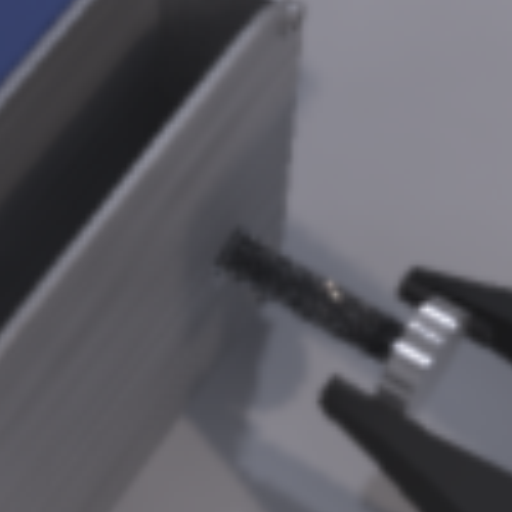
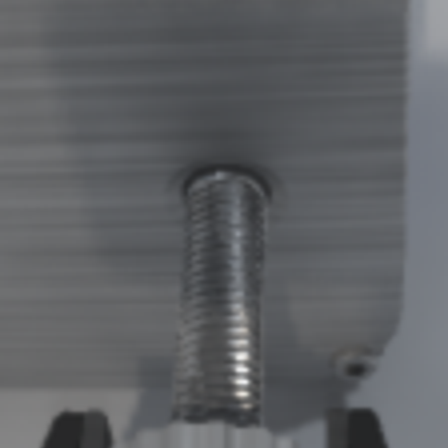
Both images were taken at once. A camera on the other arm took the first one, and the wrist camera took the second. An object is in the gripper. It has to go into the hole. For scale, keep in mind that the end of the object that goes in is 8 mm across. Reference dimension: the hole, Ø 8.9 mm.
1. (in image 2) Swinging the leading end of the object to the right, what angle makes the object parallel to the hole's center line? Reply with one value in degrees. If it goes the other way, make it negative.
-1
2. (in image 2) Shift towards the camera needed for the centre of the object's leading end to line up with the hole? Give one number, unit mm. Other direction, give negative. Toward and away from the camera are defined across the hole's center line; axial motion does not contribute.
-0.7
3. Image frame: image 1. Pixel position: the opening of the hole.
(231, 254)
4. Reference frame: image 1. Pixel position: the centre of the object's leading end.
(233, 252)
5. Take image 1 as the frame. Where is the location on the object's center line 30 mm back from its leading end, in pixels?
(396, 345)
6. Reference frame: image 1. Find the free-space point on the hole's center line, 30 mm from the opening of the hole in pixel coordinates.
(396, 344)
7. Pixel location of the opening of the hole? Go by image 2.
(226, 200)
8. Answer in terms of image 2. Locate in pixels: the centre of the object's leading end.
(226, 197)
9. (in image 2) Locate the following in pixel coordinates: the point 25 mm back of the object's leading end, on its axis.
(216, 414)
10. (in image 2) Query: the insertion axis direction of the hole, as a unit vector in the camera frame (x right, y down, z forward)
[-0.06, -0.67, 0.74]
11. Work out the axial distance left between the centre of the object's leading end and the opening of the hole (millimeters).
0.2 mm
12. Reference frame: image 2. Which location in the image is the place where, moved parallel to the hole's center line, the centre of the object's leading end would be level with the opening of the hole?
(226, 195)
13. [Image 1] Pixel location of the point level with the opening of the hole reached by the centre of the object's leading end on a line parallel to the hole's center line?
(232, 251)
